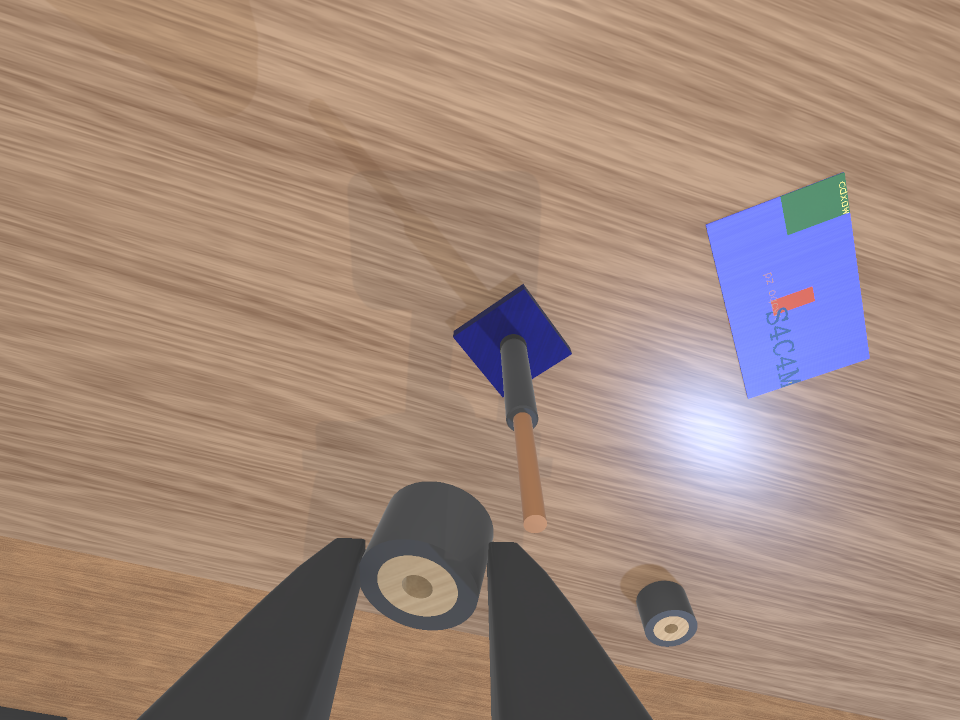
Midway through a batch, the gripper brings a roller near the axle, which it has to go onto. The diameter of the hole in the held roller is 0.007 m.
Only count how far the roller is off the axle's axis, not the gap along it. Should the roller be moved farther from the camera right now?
Yes
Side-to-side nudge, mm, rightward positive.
24 mm
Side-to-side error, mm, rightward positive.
-24 mm
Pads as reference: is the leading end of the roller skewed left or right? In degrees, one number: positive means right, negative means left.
11
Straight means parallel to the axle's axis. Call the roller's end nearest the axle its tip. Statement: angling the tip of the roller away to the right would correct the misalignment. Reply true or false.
false
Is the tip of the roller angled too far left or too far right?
Too far right
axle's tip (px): (535, 524)
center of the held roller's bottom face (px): (440, 523)
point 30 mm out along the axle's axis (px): (547, 618)
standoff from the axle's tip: 6 mm
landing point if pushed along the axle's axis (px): (441, 507)
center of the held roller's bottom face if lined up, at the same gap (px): (537, 540)
